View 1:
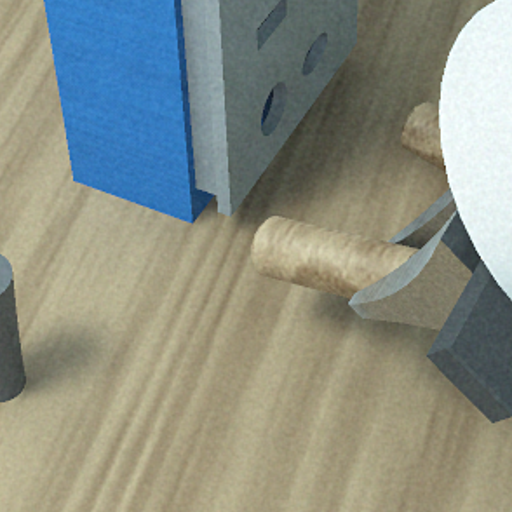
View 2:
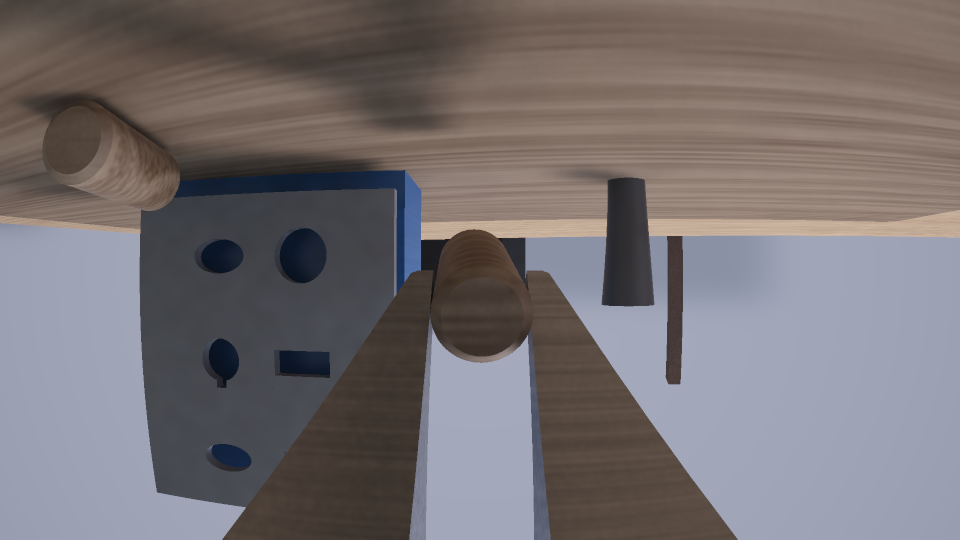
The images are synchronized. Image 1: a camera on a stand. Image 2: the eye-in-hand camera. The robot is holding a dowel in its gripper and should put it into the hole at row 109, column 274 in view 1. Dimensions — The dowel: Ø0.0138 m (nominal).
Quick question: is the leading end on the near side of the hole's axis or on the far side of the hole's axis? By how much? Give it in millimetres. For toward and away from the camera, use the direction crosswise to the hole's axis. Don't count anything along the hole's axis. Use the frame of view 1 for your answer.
31.2 mm to the near side
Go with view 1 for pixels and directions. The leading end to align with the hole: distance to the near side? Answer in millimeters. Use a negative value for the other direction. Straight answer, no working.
-31.2
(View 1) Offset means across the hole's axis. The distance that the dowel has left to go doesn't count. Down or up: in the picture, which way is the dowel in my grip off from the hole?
down
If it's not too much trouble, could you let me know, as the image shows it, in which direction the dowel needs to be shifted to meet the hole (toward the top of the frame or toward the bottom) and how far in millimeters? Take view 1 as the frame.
Toward the top of the frame, 31.0 mm
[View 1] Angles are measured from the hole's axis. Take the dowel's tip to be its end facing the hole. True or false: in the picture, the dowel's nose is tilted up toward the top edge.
False
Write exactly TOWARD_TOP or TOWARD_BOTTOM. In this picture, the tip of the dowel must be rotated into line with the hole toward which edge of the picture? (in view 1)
TOWARD_TOP
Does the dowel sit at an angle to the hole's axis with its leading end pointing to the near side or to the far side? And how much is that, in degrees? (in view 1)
11° to the far side
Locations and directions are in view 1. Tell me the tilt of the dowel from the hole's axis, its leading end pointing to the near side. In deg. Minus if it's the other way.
-11
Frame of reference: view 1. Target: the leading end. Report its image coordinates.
(264, 244)
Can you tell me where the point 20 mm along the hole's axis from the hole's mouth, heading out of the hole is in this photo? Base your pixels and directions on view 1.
(347, 132)
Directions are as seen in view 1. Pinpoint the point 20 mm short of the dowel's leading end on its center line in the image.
(341, 263)
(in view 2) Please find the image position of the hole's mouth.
(300, 255)
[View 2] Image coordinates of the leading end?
(473, 262)
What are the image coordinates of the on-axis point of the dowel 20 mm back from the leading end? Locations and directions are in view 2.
(477, 284)
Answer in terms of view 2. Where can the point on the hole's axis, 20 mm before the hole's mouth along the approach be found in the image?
(268, 251)
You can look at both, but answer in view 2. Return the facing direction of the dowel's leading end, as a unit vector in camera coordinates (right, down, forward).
[-0.04, -0.20, 0.98]
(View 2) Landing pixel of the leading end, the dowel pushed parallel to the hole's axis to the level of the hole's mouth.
(476, 264)
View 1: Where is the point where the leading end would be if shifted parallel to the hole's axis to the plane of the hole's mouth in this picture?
(187, 216)
